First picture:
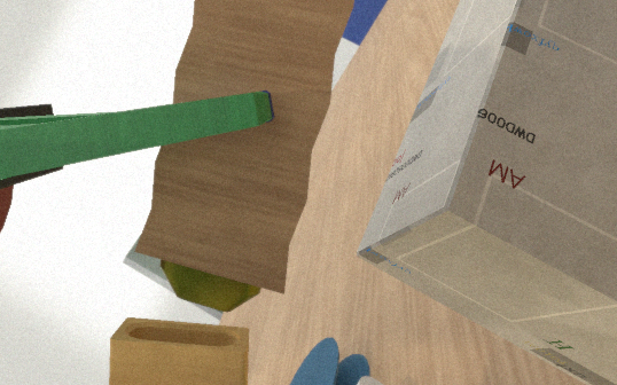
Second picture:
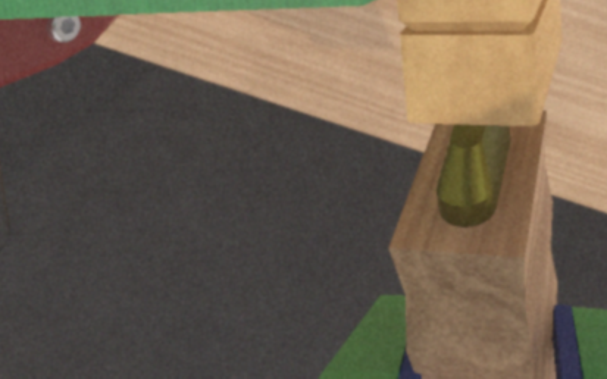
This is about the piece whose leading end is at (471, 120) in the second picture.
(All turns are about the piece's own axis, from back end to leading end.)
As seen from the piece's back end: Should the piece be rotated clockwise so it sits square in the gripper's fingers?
yes
